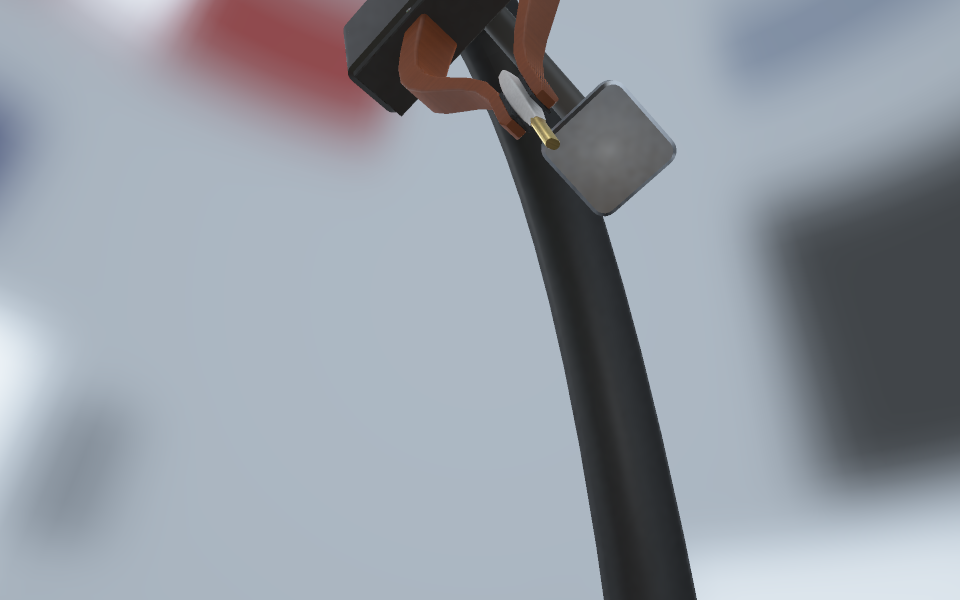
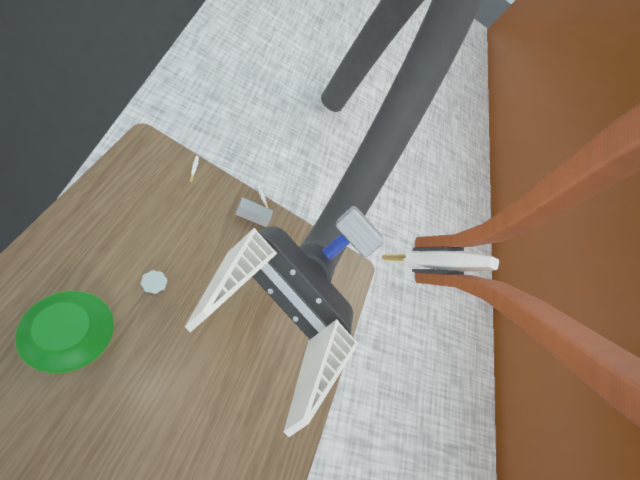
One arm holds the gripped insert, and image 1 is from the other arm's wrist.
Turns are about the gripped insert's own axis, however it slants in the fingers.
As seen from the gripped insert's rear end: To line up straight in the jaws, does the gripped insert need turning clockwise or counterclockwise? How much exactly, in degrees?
Counterclockwise, 17°
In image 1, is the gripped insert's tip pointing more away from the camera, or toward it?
Toward
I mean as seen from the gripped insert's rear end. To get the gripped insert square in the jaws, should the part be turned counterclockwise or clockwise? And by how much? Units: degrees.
Counterclockwise, 17°
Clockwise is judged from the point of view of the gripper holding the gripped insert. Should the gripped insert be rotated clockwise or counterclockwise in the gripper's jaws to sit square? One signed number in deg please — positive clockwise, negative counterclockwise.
-17
